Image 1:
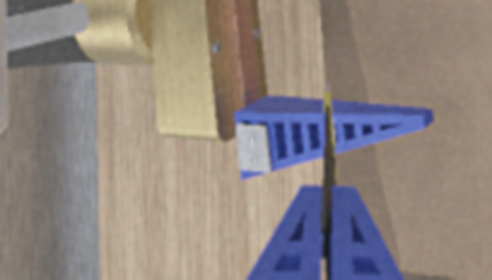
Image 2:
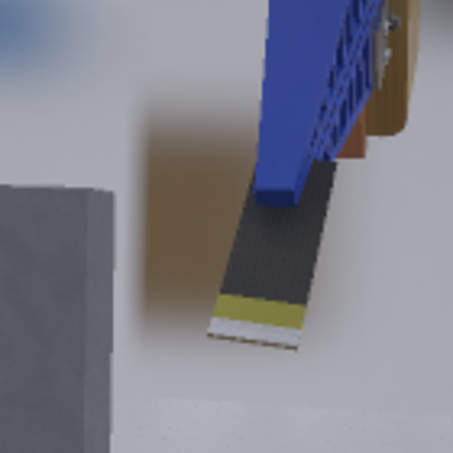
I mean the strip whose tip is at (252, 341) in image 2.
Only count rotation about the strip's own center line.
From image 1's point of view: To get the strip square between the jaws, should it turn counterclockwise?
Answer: no
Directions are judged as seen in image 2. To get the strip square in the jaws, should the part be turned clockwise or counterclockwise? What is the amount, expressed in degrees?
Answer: counterclockwise, 7°
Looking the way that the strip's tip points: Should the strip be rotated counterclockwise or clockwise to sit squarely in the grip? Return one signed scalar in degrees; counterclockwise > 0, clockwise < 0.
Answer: -7
